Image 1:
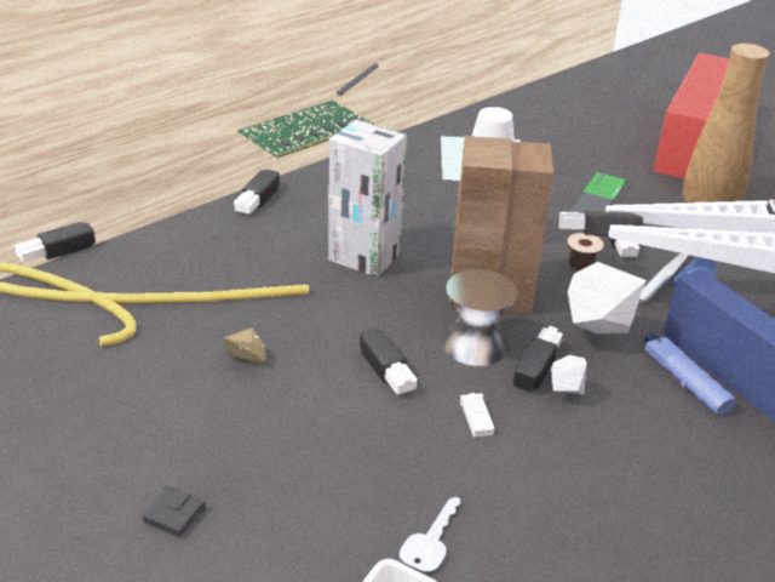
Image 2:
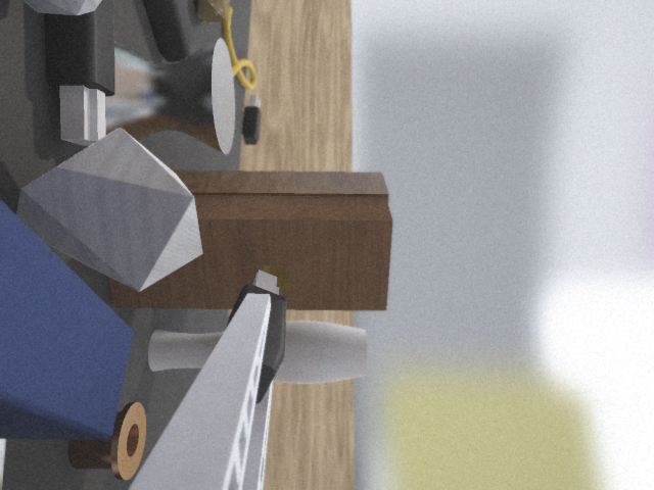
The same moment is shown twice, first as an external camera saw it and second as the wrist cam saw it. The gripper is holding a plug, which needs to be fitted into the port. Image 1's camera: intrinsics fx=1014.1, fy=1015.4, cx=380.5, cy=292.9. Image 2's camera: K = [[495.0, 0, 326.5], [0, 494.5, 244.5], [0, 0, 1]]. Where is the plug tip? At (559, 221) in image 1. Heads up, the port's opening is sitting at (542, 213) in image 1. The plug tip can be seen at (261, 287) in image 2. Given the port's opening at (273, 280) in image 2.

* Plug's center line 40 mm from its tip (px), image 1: (626, 224)
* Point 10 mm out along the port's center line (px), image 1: (558, 214)
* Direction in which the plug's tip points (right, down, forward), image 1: [-0.99, -0.06, 0.12]
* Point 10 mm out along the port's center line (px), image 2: (270, 295)
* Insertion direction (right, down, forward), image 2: [0.01, -0.43, 0.90]
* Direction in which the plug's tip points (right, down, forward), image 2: [-0.05, -0.38, 0.92]
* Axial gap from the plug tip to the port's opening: 10.4 mm
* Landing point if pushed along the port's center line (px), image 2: (264, 272)
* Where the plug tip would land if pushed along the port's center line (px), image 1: (541, 220)
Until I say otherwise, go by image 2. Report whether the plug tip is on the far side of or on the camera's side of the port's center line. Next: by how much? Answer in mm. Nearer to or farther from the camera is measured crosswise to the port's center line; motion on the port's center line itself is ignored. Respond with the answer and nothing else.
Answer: Camera's side, 2.4 mm
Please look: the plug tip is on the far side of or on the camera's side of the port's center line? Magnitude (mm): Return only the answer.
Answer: Camera's side, 2.4 mm
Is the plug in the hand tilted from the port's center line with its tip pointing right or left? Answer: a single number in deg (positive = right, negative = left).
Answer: -3
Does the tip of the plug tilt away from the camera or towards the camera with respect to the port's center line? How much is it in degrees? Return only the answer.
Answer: Away, 4 degrees
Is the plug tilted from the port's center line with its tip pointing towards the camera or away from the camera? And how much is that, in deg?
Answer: Away, 4 degrees
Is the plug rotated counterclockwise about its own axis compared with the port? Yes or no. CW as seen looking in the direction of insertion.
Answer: No
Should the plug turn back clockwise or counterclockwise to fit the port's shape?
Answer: counterclockwise
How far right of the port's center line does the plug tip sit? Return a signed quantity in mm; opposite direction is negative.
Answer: -3.6
